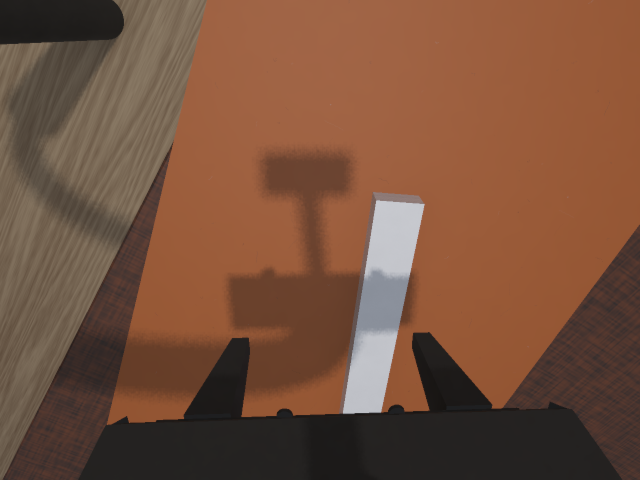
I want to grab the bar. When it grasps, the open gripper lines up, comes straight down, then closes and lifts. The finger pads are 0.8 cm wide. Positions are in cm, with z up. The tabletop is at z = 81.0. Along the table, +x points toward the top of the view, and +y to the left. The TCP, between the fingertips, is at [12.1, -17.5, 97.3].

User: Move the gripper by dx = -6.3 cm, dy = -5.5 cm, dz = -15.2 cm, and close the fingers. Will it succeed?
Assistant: Yes

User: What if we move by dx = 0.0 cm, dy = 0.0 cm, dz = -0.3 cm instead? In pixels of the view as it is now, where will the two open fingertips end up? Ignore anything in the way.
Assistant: [250, 340] and [410, 335]

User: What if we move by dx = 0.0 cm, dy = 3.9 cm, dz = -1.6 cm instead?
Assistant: [166, 322] and [318, 318]

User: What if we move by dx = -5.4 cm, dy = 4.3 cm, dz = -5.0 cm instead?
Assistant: [190, 364] and [310, 360]

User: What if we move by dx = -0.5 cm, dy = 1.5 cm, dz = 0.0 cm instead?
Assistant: [214, 354] and [376, 350]

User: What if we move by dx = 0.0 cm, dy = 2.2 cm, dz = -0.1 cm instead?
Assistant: [198, 344] and [361, 339]

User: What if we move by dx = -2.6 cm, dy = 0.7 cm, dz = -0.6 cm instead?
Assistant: [239, 381] and [389, 377]

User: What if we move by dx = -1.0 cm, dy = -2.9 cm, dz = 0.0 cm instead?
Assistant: [317, 360] and [475, 356]
